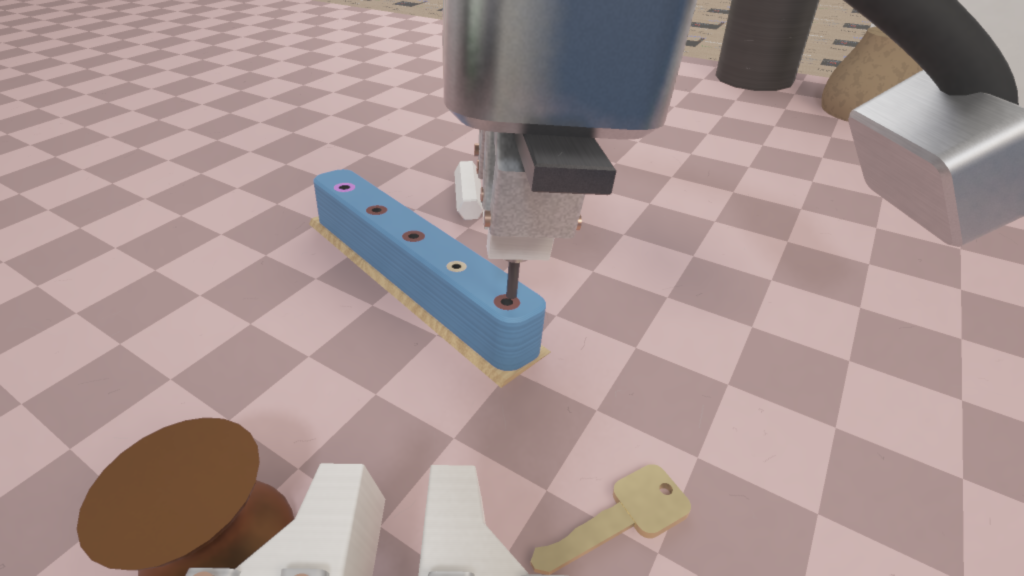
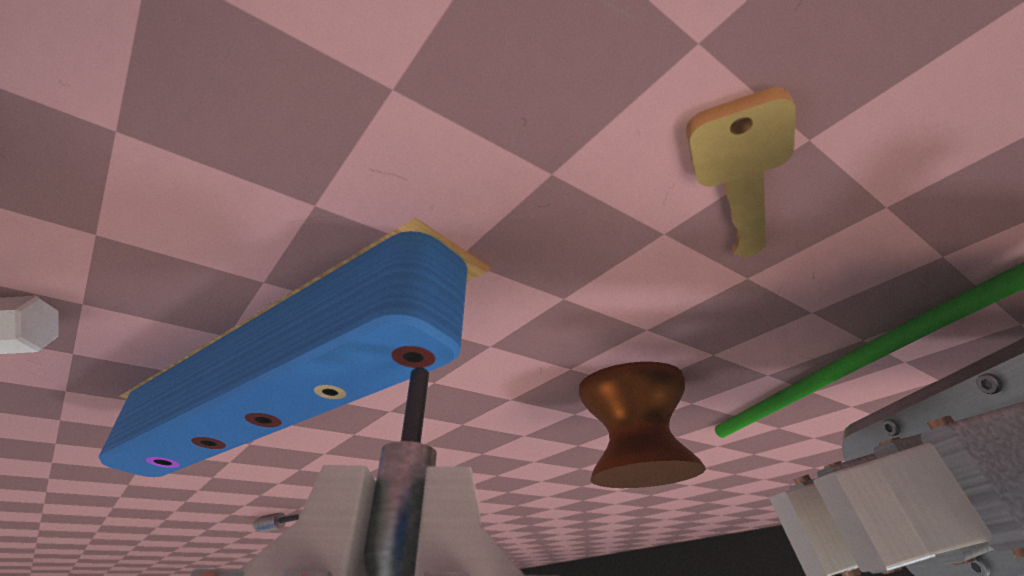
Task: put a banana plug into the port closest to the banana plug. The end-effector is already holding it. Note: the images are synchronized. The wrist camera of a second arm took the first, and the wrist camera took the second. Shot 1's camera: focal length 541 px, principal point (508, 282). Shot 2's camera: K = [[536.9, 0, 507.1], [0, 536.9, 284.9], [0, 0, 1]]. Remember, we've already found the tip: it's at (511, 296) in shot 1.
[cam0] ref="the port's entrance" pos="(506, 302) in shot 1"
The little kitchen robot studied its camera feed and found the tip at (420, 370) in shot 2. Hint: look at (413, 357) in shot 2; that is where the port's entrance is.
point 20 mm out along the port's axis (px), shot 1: (510, 255)
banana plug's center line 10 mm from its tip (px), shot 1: (513, 273)
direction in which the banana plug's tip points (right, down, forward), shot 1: [-0.07, 0.82, 0.57]
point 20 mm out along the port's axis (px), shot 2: (400, 444)
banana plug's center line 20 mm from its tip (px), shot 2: (408, 461)
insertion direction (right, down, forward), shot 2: [0.02, -0.79, 0.61]
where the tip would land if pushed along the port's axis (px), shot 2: (422, 354)
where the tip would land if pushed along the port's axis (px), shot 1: (510, 305)
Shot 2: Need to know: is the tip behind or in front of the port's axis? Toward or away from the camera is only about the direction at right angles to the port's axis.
in front
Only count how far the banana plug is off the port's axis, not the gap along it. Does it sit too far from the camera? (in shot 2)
No.
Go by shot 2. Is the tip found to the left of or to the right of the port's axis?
right
